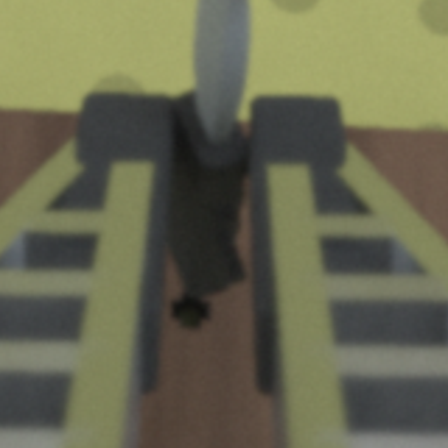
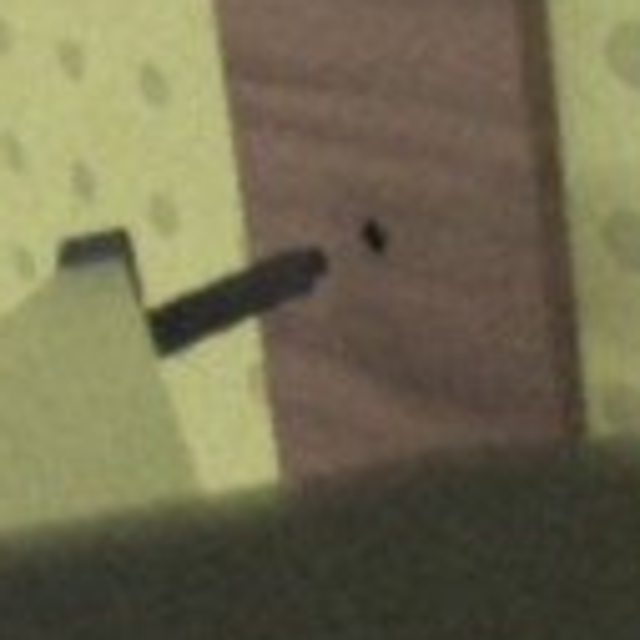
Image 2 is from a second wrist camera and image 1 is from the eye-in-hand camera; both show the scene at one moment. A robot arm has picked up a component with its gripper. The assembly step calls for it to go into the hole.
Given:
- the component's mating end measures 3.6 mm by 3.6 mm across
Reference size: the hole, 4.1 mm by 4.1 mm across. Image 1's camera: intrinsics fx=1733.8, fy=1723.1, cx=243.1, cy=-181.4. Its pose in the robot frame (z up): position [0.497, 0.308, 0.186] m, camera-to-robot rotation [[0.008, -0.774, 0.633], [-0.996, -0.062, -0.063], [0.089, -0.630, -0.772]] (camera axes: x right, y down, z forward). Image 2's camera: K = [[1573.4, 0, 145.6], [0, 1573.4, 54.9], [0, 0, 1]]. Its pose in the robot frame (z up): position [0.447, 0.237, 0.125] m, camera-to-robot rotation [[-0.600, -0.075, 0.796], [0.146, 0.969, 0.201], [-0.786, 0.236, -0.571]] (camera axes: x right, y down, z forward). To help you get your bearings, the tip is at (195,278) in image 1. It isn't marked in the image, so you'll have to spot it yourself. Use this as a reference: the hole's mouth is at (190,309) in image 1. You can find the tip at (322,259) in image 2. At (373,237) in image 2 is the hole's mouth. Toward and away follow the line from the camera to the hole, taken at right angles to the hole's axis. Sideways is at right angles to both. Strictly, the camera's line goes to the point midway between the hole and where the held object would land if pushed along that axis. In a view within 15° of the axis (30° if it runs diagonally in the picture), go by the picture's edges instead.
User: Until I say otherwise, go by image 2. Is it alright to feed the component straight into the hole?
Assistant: No. Turn the component 22° clockwise, as seen from its rear end. Then guide it straight in.
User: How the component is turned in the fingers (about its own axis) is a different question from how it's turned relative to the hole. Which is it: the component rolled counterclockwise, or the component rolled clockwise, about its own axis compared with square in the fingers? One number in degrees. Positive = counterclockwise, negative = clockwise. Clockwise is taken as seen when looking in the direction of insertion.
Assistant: +22
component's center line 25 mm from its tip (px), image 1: (208,162)
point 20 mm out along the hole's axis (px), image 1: (203,228)
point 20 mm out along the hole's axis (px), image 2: (243,293)
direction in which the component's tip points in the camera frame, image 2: [0.80, -0.25, 0.55]
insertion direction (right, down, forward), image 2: [0.79, -0.24, 0.57]
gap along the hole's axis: 8.2 mm
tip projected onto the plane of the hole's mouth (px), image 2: (373,237)
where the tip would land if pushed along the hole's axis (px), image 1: (190,310)
